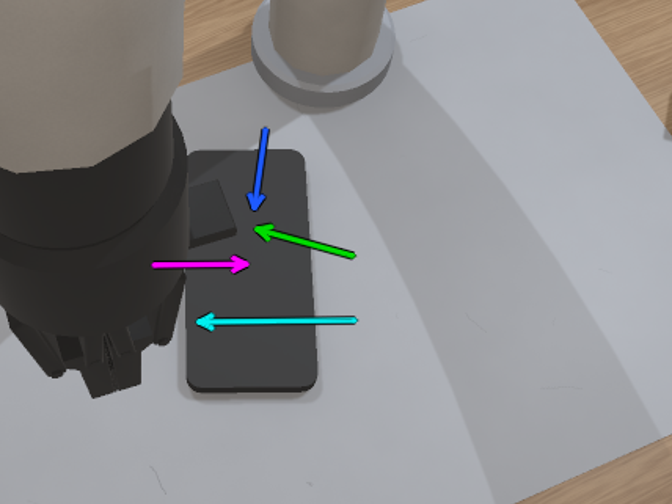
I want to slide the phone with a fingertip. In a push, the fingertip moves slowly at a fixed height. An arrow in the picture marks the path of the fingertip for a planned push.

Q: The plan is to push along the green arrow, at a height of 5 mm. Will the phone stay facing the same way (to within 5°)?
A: No.
